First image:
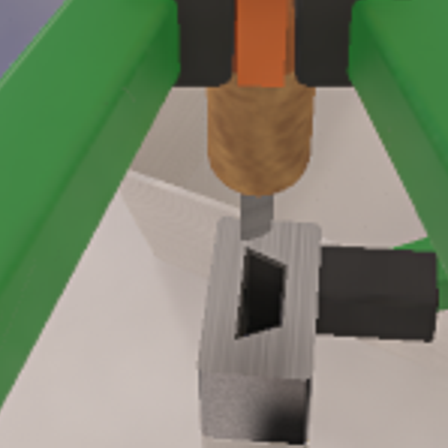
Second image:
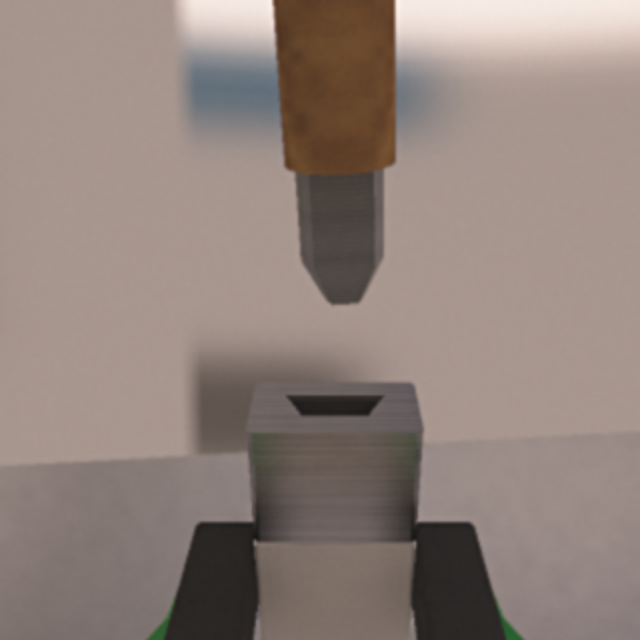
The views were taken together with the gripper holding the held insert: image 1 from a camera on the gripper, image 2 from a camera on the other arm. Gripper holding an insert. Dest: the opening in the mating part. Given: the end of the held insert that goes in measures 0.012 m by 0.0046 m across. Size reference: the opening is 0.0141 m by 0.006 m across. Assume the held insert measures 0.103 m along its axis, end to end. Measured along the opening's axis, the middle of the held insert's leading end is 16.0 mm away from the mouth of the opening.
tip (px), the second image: [345, 302]
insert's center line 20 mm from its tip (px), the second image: [339, 153]
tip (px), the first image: [257, 223]

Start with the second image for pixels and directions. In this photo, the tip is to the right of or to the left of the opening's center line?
right
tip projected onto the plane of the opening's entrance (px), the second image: [344, 402]
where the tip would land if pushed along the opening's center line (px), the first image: [256, 284]
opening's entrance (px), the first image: [262, 293]

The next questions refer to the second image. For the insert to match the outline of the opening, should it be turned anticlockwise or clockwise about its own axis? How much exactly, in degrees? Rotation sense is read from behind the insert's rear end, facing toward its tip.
3.5° clockwise
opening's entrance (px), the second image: [335, 405]

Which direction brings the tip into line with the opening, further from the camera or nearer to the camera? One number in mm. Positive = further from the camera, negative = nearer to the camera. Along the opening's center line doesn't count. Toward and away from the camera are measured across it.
-1.1

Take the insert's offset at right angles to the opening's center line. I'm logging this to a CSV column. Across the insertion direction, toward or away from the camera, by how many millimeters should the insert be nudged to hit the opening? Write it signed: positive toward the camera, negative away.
1.1
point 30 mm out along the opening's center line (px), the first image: [263, 175]

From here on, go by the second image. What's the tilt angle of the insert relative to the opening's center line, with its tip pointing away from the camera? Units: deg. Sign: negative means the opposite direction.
1.0

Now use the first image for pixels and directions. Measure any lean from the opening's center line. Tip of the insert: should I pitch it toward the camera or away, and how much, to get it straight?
Toward, 2.5°

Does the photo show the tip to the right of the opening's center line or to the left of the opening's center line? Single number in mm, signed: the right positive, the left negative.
-0.9

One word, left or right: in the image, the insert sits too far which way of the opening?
left
